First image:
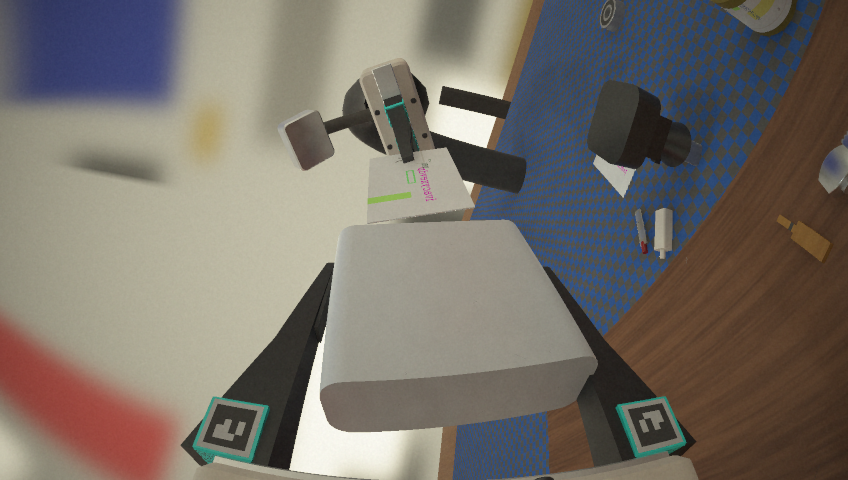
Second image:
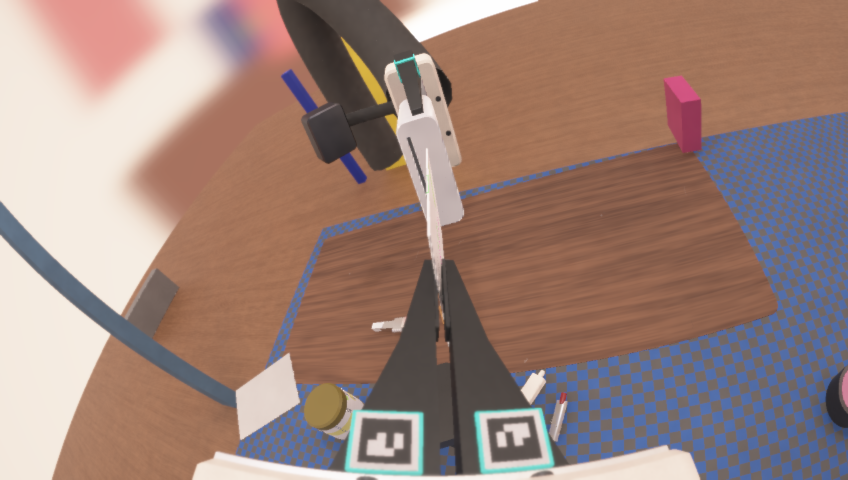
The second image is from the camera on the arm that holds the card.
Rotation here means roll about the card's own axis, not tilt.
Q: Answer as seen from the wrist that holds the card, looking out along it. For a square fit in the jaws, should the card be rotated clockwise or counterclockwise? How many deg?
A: Clockwise, 10.5°
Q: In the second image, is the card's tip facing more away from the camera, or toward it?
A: Away
